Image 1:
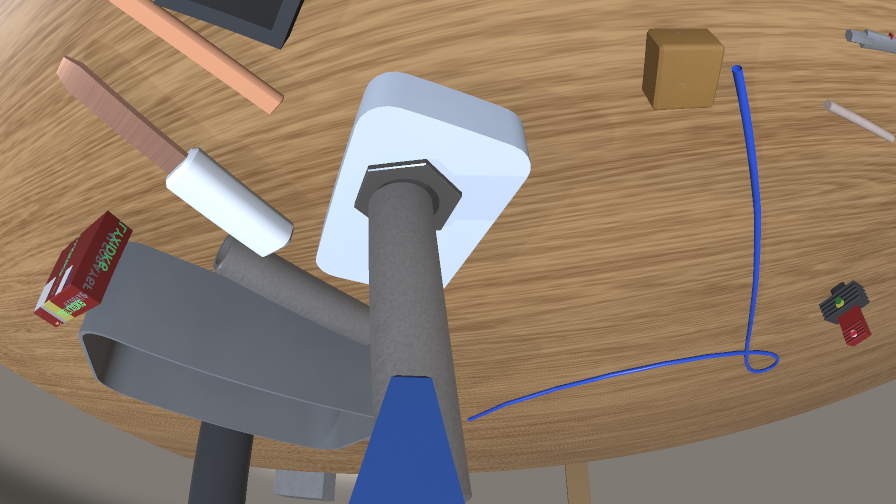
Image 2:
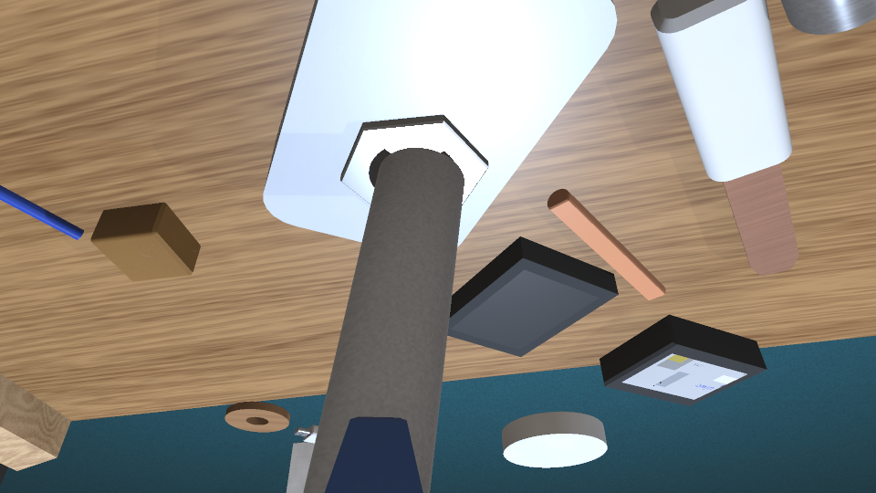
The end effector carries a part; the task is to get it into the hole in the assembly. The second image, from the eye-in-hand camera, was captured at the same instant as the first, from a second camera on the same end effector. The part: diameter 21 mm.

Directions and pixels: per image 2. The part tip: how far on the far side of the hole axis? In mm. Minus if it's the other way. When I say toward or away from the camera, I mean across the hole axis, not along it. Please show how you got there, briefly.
Image 2: tip at [421, 179], hole at [413, 175]
Image 1: tip at [400, 205], hole at [406, 202]
Let g be the gap along the axis, d the offset away from image 2's camera, and s the offset to the right in image 2
s ≈ 1.9 mm
In image 2 it looks 0.9 mm out along the axis: 0.72 g + 0.7 d - 0.01 s = 0.9
In image 1 it looks 1.2 mm out along the axis: 0.73 g - 0.68 d + 0.07 s = 1.2
Solving: g = 1.4 mm, d = -0.1 mm
So: -0.1
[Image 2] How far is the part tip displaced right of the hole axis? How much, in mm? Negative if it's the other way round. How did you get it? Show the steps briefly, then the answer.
Tip at [421, 179], hole at [413, 175]
Gap along the axis ≈ 1.4 mm
Pushed straight in, it lands at [421, 175]
Its miss has a component of 7.9 px right
Scale that way ≈ 4.11 px/mm
Offset = 7.9 / 4.11 = 1.9 mm
So: 1.9
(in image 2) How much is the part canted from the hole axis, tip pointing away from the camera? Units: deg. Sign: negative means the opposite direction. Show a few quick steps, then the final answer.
If it were straight, the part would be seen about 46° from end-on
It's seen about 48° from end-on
Its back end leans 48 - 46 = 2° farther from the camera, so its tip points closer to the camera
So: -2
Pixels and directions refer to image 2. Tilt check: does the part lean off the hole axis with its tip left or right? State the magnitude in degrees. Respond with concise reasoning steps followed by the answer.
Tip at [421, 179]
50 mm back along its center line: [388, 370]
If it were straight, that would be at [418, 370]
The difference has a component of 30.5 px left
At about 5.24 px/mm, that's 30.5 / 5.24 = 5.8 mm
Its back end leans asin(5.8 / 50) = 7° that way, so its tip points right
So: Right, 7°
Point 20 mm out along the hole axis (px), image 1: [402, 251]
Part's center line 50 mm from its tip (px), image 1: [410, 344]
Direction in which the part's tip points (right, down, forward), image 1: [-0.12, -0.78, 0.62]
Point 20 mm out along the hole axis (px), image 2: [412, 240]
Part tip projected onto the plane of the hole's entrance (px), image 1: [400, 202]
